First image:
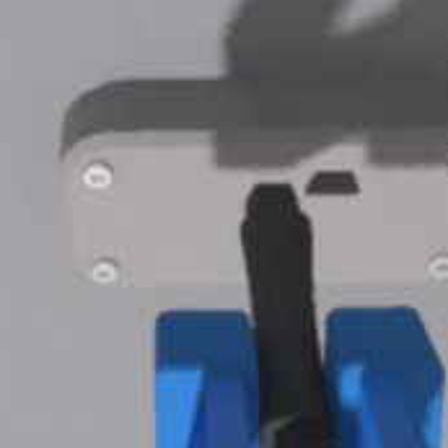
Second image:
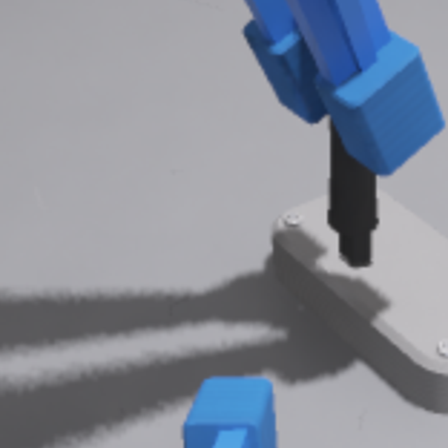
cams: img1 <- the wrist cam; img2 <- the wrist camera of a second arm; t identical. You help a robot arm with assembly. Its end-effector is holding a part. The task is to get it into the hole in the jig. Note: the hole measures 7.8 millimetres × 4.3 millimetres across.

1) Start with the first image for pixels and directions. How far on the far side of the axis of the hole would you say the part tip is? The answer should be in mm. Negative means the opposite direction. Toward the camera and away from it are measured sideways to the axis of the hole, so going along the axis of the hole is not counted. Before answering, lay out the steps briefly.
The first image: tip at (272,192), hole at (332,183)
The second image: tip at (353,254), hole at (353,258)
Let g be the gap along the axis, d the offset away from the first image's camera, and s the offset to the right in the first image
s ≈ -8.0 mm
In the first image it looks 0.0 mm out along the axis: 0.66 g + 0.75 d + 0.02 s = 0.0
In the second image it looks 0.0 mm across the axis (right is positive): 0.71 d - 0.71 s = 0.0
Solving: g = 9.3 mm, d = -8.0 mm
Answer: -8.0
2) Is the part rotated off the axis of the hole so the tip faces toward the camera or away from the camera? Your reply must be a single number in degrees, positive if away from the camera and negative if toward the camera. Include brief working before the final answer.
Tip at (272,192)
30 mm back along its center line: (288,368)
If it were straight, that would be at (289,368)
The difference has a component of 0.2 px toward the camera
At about 5.89 px/mm, that's 0.2 / 5.89 = 0.0 mm
Its tail end leans asin(0.0 / 30) = 0° that way
Answer: 0
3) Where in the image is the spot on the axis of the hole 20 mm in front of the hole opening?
(347,287)
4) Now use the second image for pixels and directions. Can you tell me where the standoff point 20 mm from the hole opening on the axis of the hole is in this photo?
(352,169)
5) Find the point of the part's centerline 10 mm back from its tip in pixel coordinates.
(352,208)
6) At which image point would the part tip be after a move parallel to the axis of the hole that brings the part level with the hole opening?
(353,295)
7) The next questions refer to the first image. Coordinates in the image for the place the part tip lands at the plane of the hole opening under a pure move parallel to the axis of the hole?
(267,144)
